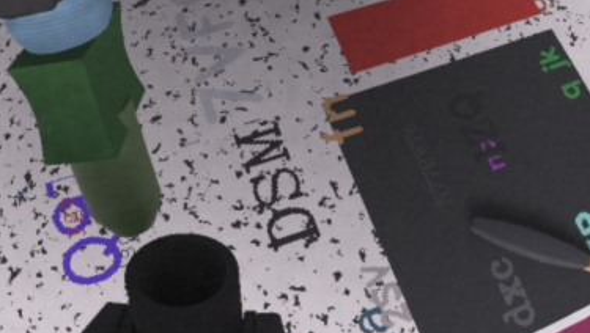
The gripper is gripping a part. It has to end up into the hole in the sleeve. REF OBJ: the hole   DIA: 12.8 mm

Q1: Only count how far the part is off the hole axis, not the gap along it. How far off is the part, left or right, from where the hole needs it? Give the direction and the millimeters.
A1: 5.6 mm left
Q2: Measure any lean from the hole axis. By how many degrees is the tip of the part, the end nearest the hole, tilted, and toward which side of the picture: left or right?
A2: 9° to the right
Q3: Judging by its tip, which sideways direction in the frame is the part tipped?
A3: Right
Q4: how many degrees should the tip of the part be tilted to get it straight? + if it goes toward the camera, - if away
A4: -5°
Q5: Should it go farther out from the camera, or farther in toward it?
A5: Farther in toward the camera, 10.8 mm.
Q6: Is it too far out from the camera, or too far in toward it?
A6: Too far out from the camera, 10.8 mm.
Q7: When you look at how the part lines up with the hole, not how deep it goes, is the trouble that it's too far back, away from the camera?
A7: Yes
